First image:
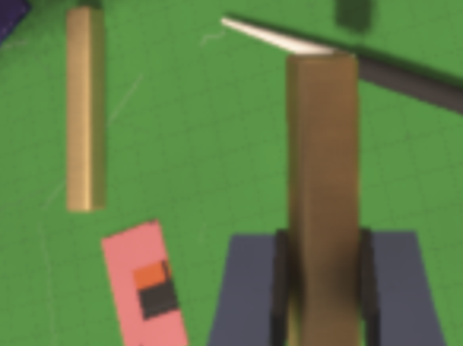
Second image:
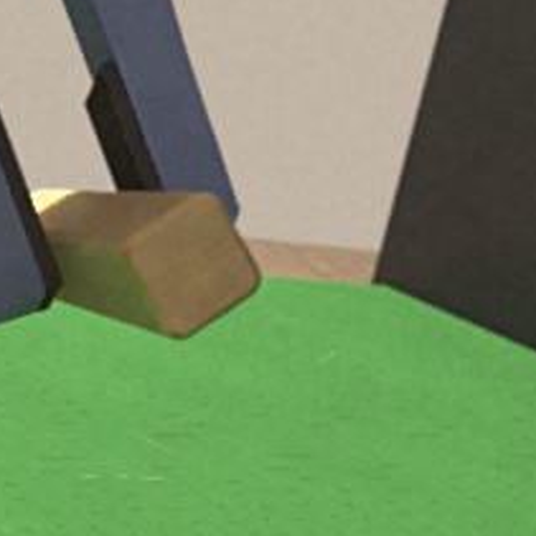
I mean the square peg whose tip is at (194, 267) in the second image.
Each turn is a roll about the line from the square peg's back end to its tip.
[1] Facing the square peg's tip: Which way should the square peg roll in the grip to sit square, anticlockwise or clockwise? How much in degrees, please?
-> 15° clockwise
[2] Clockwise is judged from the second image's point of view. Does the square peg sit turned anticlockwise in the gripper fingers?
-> Yes
